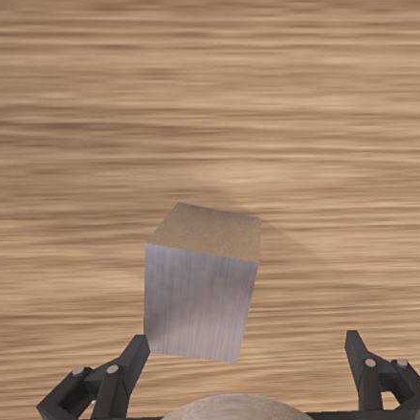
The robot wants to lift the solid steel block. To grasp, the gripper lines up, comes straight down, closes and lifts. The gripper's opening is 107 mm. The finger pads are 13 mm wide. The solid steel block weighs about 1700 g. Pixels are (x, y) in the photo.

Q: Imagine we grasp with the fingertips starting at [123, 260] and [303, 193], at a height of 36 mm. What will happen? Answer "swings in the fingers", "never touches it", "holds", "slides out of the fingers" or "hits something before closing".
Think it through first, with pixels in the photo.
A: Way in: clear.
The fingers overlap it by 23 mm from their tips.
They meet a corner or a slope.
That's too steep for friction to hold.
Answer: slides out of the fingers
